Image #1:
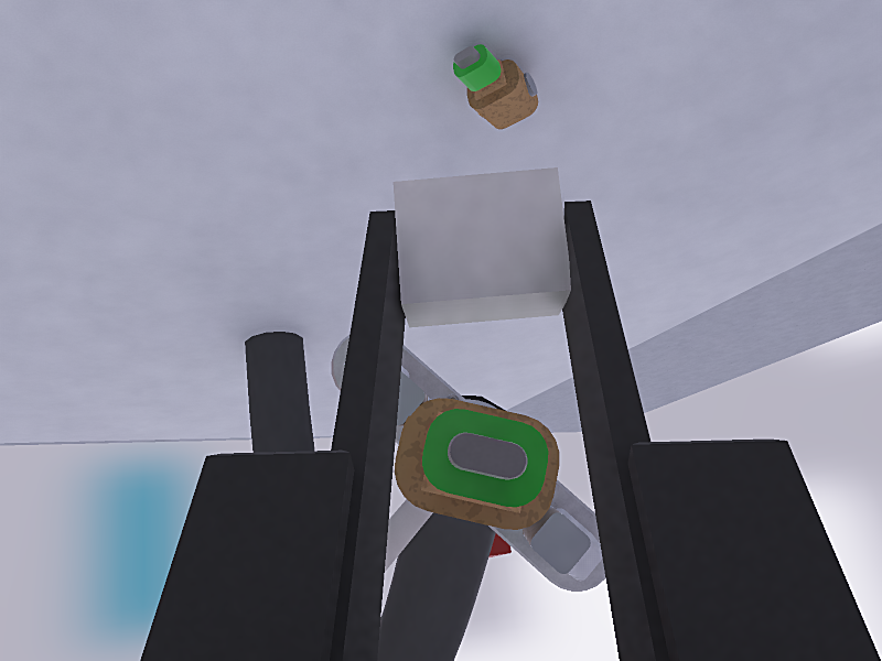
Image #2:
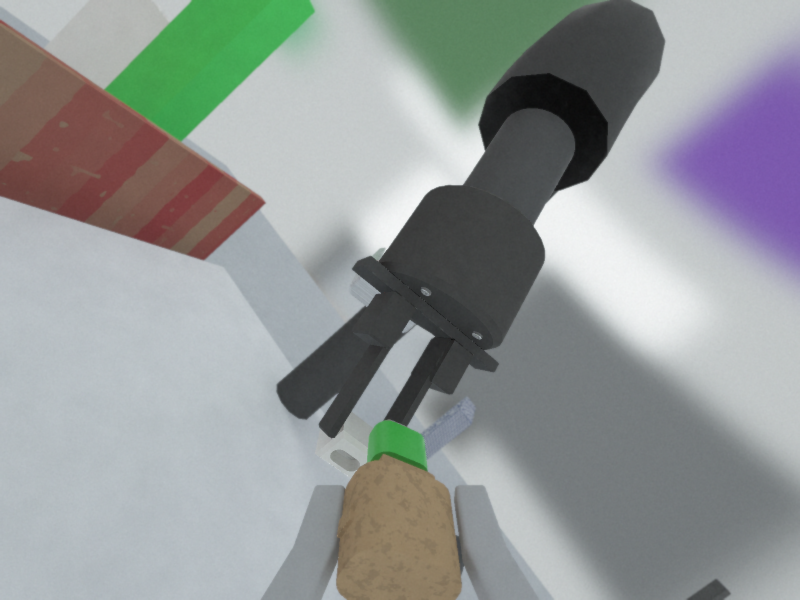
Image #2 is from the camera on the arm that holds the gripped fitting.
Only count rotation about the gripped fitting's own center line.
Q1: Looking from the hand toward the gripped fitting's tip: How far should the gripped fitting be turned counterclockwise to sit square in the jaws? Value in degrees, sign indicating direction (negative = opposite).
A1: 29

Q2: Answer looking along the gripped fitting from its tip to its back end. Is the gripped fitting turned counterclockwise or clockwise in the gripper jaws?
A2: counterclockwise

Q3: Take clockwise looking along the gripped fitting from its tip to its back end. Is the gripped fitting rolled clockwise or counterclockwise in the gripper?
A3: counterclockwise

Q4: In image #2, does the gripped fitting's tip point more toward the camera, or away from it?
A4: away
